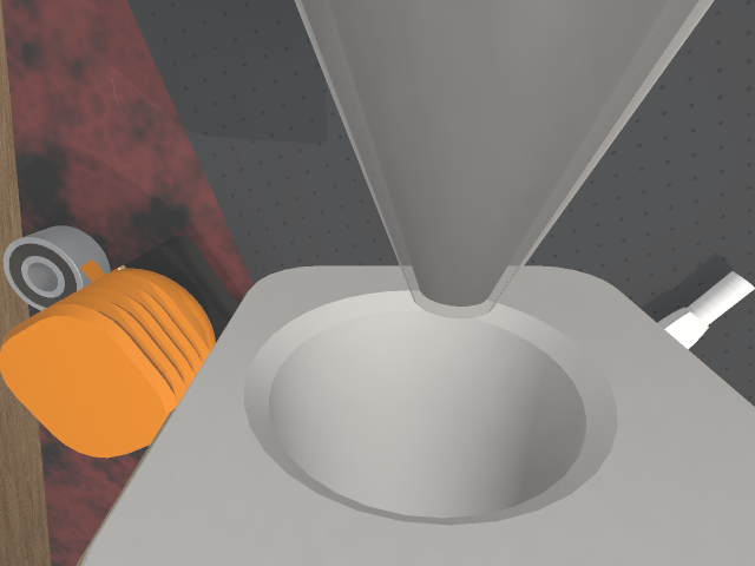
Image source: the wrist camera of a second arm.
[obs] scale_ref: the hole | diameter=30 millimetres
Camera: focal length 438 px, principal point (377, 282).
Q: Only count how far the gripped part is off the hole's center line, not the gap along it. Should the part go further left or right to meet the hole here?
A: left
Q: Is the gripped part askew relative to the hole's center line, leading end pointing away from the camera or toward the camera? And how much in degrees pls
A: 1° away
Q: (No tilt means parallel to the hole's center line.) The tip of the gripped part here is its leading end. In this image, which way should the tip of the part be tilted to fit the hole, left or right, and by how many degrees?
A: Right, 2 degrees
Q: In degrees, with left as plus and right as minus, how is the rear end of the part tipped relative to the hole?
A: -2°
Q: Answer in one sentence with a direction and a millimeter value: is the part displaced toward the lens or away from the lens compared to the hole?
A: It is displaced 2 mm toward the lens.
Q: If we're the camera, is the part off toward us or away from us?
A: toward us
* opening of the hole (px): (423, 365)
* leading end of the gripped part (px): (453, 298)
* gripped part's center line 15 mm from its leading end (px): (474, 109)
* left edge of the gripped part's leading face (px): (412, 294)
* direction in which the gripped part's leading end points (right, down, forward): [-0.03, 0.90, 0.43]
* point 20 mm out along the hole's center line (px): (434, 155)
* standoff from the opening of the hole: 8 mm
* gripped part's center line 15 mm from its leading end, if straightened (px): (468, 109)
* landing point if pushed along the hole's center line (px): (446, 379)
